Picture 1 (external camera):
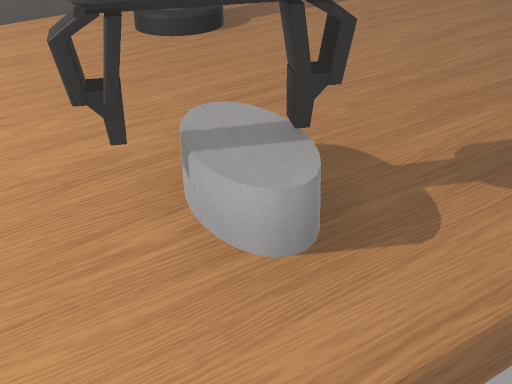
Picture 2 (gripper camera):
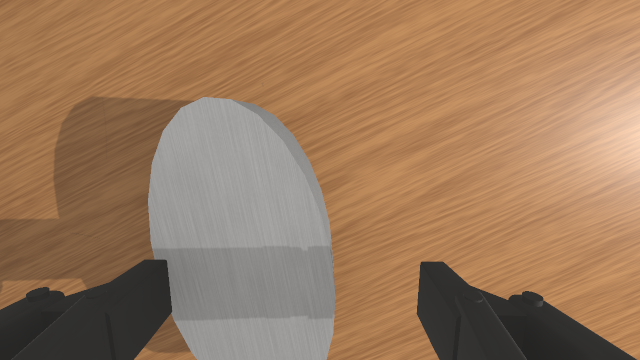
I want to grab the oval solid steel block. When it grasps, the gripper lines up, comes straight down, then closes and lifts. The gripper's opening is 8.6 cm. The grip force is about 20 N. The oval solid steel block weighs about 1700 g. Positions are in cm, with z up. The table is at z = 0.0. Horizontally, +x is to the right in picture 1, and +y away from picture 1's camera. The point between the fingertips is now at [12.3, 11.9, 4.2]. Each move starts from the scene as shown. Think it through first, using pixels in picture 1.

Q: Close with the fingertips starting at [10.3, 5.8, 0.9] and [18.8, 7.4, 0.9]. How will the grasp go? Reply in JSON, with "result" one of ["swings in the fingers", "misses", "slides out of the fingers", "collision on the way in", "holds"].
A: Open fingertips: [163, 246] and [341, 225]
Their height above the table: 0.9 cm
Way in: clear.
The fingers overlap it by 2.7 cm from their tips.
They meet a corner or a slope.
That's too steep for friction to hold.
Answer: {"result": "slides out of the fingers"}

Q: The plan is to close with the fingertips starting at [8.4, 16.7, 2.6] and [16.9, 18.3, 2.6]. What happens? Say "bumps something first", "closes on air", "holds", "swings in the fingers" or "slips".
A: Open fingertips: [150, 125] and [292, 112]
Their height above the table: 2.6 cm
Way in: clear.
The fingers overlap it by 1.0 cm from their tips.
They meet a corner or a slope.
That's too steep for friction to hold.
Answer: slips

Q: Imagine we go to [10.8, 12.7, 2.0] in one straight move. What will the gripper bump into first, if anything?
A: Path of the gripper's tip: [209, 129] to [185, 162]
Height above the table: 4.2 cm to 2.0 cm
After 0.9 cm, a finger hits the oval solid steel block at [285, 138].
Answer: The oval solid steel block

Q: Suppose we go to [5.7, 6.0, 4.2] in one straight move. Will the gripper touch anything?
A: Path of the gripper's tip: [209, 129] to [55, 181]
Height above the table: 4.2 cm to 4.2 cm
Nothing is in the way.
Answer: No.
